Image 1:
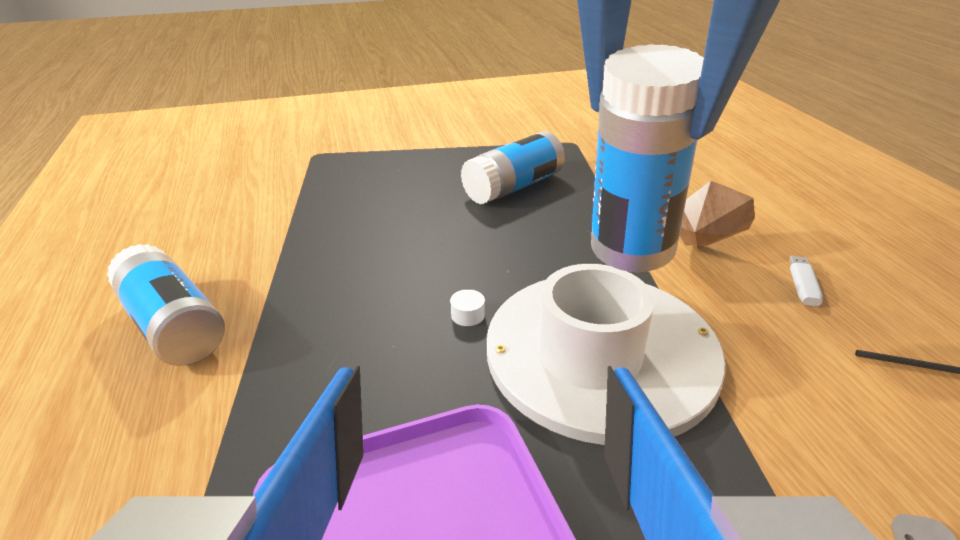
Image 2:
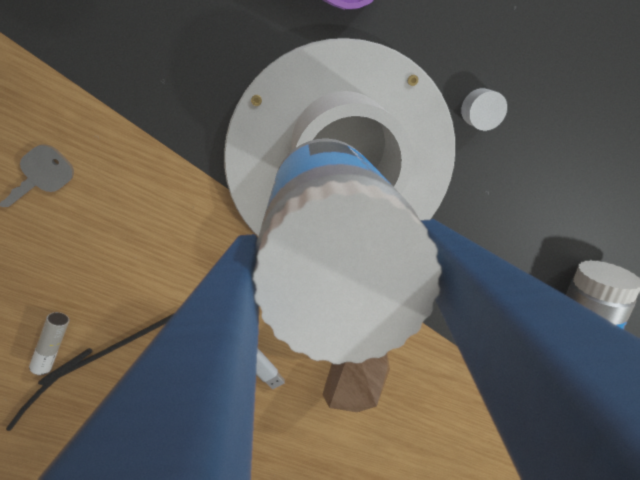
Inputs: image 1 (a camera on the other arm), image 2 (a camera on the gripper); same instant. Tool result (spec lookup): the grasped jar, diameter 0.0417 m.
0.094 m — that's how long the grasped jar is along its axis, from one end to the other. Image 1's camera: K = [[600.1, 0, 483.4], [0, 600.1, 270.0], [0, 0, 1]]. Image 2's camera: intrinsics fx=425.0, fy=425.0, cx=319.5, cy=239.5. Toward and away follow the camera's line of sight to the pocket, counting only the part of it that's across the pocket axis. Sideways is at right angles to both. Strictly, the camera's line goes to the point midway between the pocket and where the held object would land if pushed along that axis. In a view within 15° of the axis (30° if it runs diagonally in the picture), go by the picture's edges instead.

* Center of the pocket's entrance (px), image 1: (597, 295)
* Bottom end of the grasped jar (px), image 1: (633, 247)
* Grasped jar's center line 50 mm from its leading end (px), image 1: (643, 161)
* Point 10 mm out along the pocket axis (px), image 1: (599, 281)
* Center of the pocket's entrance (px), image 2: (353, 166)
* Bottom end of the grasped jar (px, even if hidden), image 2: (324, 188)
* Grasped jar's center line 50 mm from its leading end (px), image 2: (332, 223)
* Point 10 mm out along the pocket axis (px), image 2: (356, 172)
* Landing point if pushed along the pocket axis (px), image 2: (316, 159)
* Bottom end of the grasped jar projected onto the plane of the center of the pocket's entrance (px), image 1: (622, 313)

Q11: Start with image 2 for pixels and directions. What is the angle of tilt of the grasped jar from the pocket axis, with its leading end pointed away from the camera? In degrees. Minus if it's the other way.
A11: 8

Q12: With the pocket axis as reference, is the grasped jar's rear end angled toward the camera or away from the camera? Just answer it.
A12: Toward

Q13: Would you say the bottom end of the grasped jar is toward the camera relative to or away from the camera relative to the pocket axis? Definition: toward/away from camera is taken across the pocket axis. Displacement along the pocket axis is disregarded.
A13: Toward

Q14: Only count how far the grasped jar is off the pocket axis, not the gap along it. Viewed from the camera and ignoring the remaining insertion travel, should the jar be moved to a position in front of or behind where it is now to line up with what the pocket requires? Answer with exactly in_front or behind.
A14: behind

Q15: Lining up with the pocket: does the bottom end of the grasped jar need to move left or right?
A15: Right

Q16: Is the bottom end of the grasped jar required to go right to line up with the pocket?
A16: Yes
